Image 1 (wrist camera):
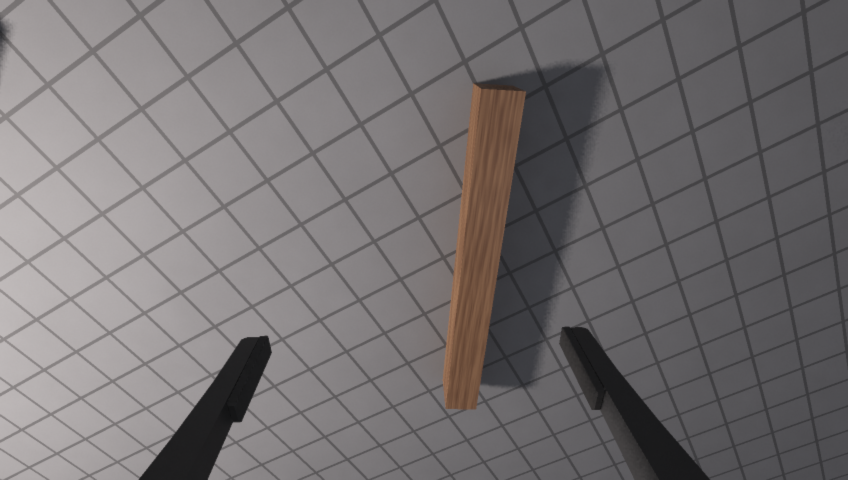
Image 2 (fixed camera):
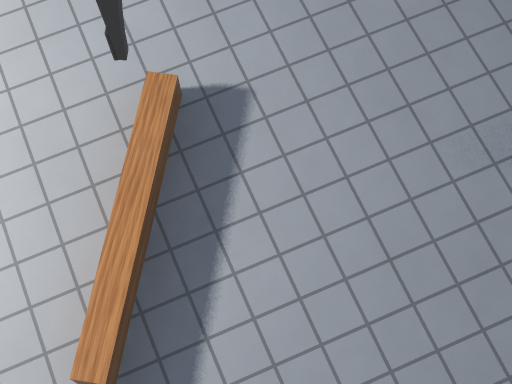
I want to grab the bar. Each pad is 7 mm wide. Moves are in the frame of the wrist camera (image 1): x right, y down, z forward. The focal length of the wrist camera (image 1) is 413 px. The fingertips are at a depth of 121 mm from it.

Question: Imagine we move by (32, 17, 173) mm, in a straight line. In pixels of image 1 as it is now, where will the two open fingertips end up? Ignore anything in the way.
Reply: (406, 306) and (525, 303)

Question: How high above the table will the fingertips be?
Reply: -8 mm

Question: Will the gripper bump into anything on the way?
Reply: Yes

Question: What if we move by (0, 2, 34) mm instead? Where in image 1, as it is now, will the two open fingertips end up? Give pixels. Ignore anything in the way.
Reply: (304, 324) and (530, 317)

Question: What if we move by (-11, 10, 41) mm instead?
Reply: (280, 343) and (497, 336)
